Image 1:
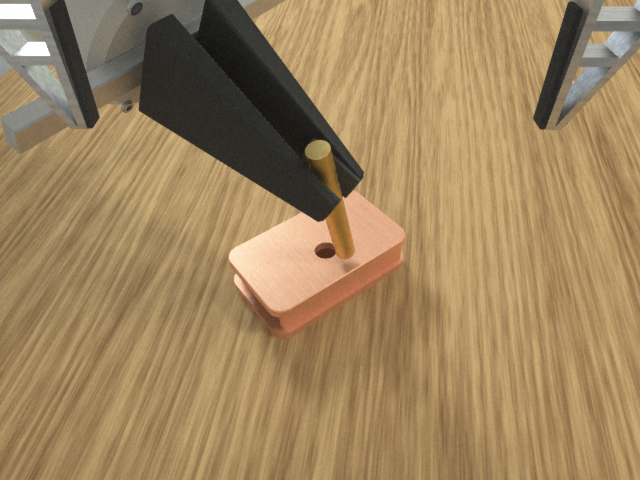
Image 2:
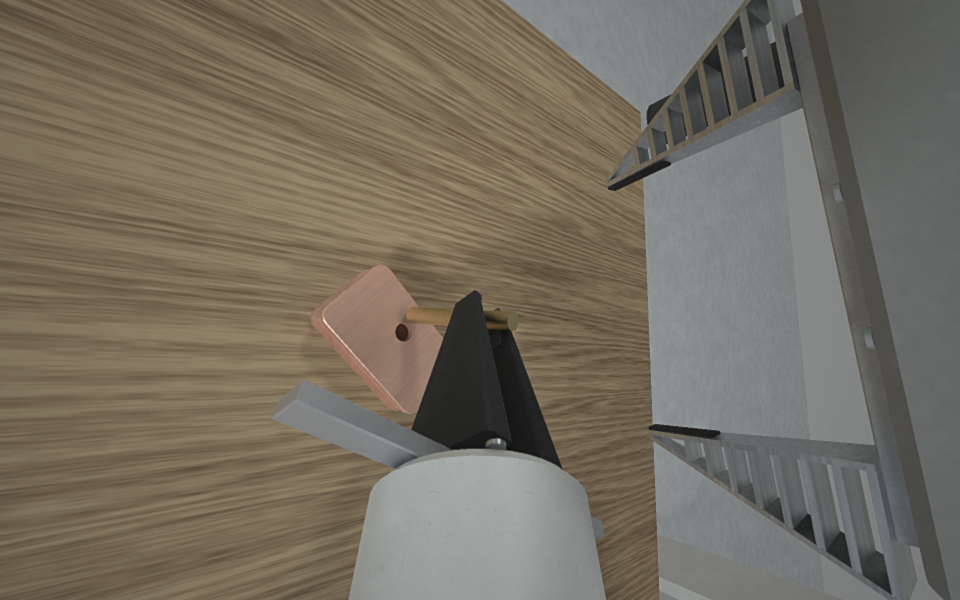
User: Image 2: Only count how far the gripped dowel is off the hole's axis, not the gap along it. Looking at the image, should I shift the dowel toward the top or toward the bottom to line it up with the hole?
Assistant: Shift it toward the bottom of the image.
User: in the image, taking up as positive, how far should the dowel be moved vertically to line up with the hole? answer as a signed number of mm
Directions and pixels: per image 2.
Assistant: -7.7 mm
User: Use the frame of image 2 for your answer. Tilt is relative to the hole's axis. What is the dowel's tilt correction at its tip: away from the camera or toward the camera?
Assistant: The tip needs 11° away from the camera.
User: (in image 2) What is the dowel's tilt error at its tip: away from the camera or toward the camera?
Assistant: The tip is off by 11° toward the camera.
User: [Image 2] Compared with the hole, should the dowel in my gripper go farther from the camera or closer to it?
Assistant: It should go closer to the camera.
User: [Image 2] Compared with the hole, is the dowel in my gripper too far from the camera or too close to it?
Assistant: It's too far from the camera.
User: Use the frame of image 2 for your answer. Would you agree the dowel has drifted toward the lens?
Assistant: No
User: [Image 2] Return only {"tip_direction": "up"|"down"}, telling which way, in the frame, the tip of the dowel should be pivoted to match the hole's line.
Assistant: {"tip_direction": "down"}
